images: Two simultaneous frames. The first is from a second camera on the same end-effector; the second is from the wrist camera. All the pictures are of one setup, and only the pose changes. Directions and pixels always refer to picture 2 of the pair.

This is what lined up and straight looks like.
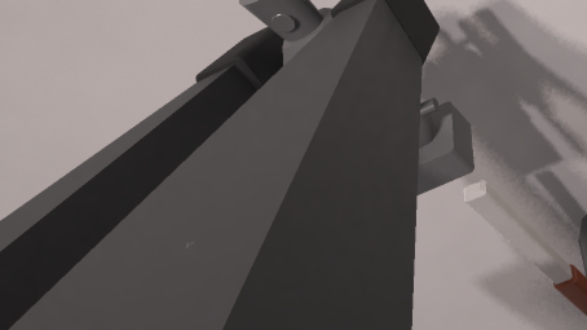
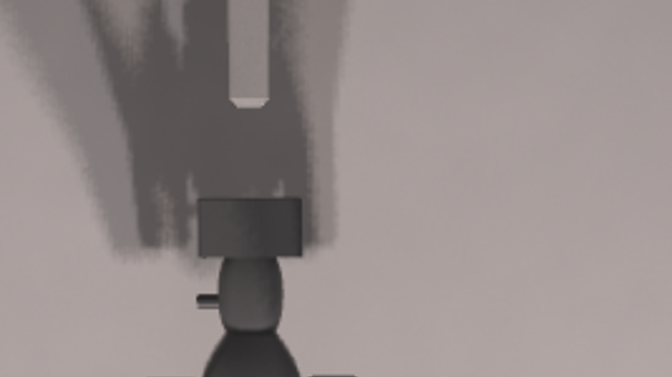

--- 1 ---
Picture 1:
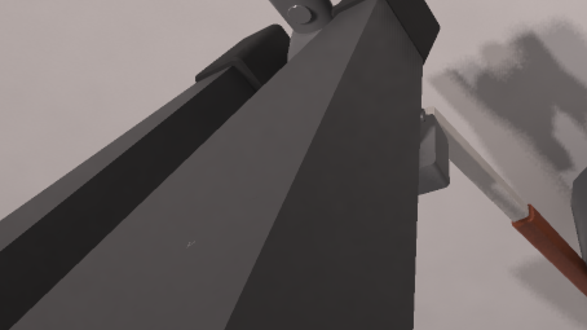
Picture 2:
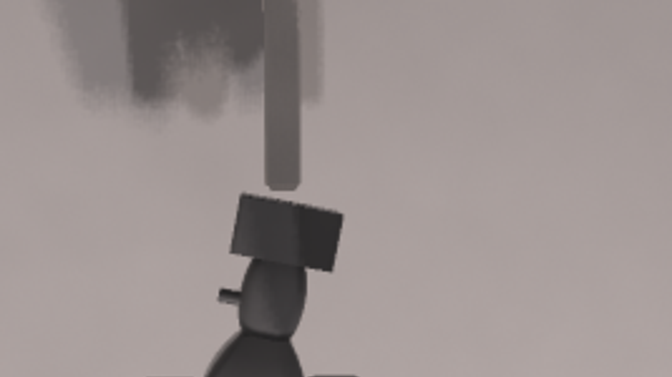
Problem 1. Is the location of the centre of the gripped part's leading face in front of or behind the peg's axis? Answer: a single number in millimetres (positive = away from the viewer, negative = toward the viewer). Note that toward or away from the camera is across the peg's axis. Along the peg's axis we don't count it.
-20.7
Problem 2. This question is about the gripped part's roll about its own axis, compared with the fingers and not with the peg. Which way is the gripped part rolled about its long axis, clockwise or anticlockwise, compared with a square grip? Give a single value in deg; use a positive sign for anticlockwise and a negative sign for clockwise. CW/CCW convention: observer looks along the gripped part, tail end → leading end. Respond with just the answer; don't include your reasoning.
0
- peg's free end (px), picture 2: (282, 190)
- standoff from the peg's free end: 1.9 mm

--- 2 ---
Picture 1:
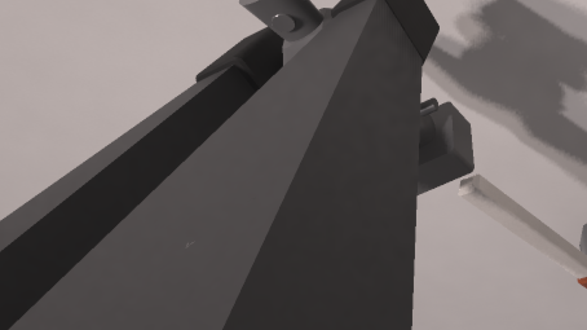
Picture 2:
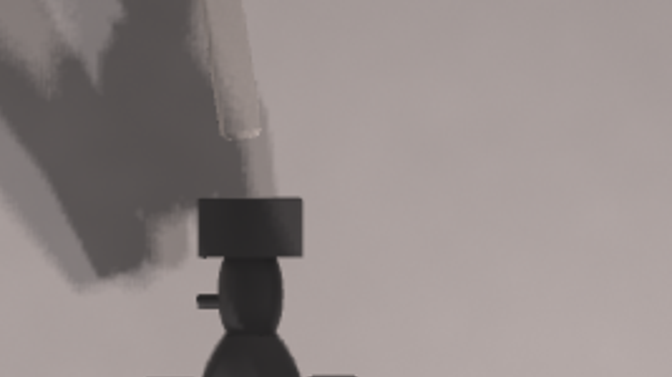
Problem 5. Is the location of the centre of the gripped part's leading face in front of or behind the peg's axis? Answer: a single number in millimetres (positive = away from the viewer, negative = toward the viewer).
1.4
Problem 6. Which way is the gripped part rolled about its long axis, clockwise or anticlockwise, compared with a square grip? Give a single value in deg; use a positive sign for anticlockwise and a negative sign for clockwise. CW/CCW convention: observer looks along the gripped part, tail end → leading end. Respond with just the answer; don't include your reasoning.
0
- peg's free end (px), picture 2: (242, 139)
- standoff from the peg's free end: 10.0 mm

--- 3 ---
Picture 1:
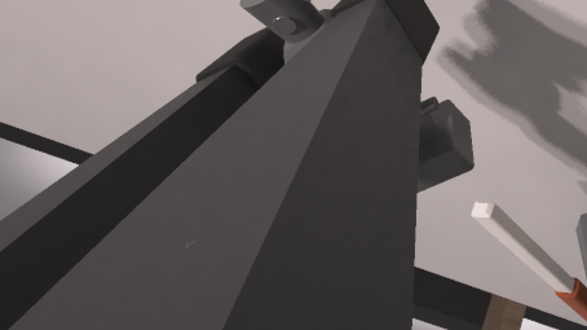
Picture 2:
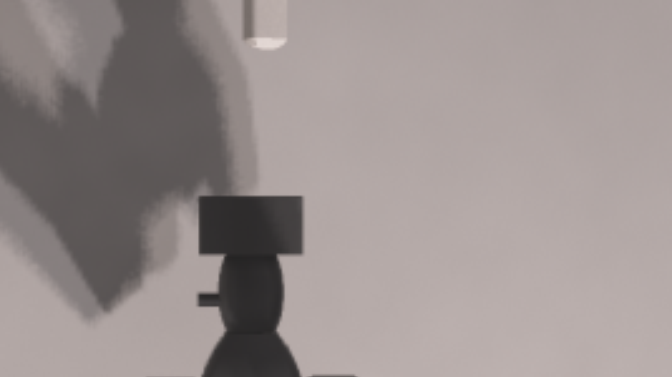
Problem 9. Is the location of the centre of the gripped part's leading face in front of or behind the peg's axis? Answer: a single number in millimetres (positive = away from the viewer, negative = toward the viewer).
0.6
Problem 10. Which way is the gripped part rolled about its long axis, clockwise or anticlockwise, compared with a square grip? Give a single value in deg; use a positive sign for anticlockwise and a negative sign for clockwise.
0
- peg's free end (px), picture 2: (265, 47)
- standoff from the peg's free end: 25.0 mm

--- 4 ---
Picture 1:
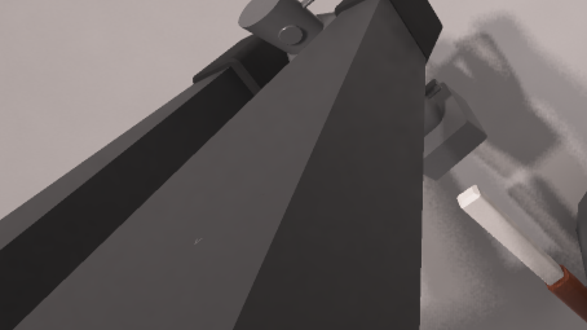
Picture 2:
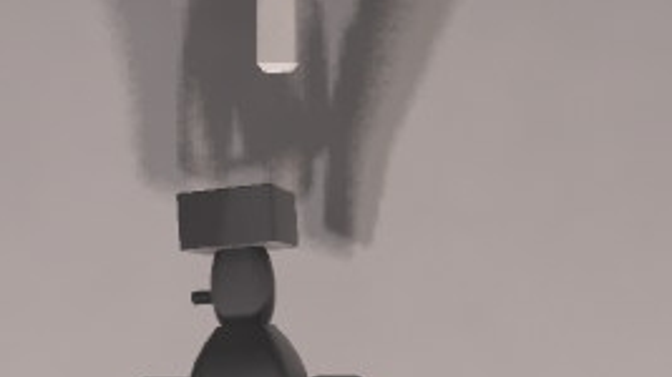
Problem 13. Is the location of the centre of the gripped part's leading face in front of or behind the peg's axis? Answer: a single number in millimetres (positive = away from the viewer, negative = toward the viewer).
2.1
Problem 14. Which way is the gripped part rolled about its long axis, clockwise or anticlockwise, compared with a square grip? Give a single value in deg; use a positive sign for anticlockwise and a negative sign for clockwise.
18
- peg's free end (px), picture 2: (277, 71)
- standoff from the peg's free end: 20.9 mm

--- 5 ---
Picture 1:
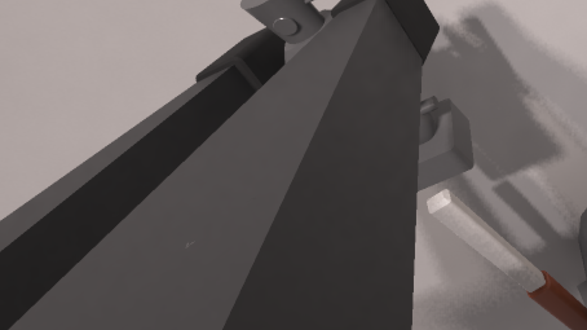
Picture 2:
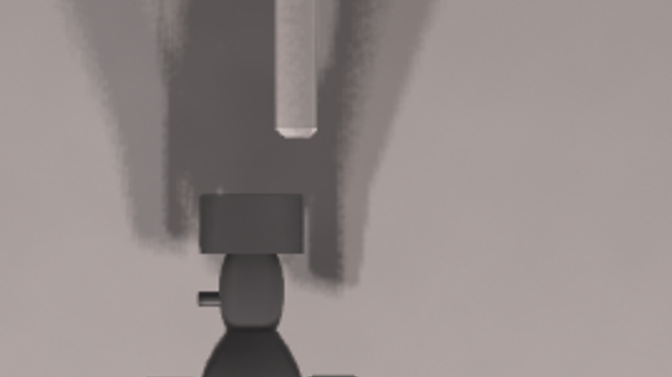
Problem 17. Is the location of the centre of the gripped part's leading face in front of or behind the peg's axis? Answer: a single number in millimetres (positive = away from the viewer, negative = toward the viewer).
4.1
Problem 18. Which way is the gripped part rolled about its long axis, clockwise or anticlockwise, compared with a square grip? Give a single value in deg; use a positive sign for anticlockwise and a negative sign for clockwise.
0
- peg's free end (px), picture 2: (296, 136)
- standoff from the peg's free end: 9.9 mm
